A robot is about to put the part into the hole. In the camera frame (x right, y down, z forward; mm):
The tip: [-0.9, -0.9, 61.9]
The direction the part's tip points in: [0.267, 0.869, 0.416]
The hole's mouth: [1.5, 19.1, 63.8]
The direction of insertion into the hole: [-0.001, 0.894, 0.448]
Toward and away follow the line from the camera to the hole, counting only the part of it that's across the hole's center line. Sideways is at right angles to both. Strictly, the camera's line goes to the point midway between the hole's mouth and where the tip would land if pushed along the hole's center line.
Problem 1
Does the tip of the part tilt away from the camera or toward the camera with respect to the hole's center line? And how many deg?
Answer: 1 degree toward
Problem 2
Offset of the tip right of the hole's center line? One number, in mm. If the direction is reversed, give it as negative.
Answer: -2
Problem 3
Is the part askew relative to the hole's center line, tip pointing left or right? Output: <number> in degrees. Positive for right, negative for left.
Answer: +16
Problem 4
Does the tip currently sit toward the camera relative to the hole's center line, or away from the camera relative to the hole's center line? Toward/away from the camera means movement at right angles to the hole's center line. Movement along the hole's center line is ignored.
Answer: away
